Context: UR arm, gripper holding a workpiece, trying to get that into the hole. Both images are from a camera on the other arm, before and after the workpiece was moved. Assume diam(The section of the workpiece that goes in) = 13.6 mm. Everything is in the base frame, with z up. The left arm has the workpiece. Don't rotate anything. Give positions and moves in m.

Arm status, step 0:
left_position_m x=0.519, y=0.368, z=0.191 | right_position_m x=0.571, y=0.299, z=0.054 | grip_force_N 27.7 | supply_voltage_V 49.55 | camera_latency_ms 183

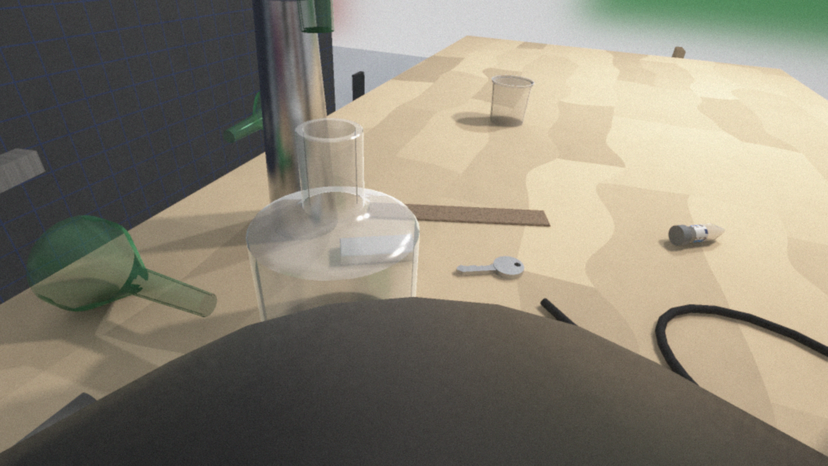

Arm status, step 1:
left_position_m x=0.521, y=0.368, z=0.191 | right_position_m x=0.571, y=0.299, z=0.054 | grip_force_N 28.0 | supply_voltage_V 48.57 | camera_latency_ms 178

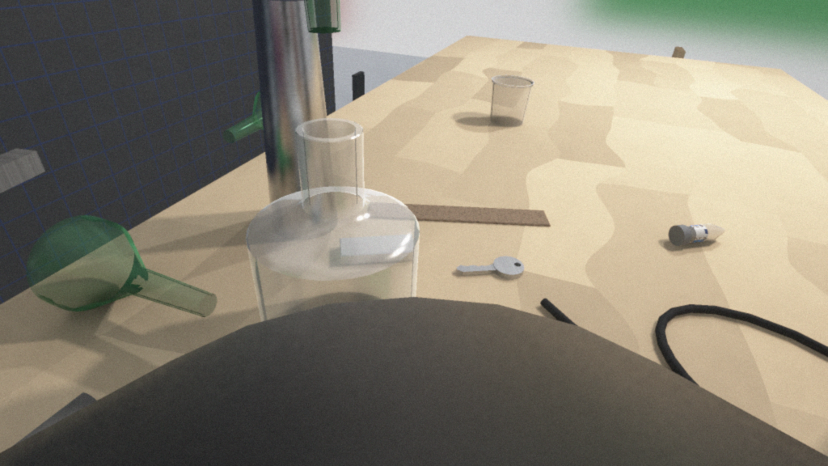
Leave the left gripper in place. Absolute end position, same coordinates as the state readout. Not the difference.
x=0.521, y=0.368, z=0.191
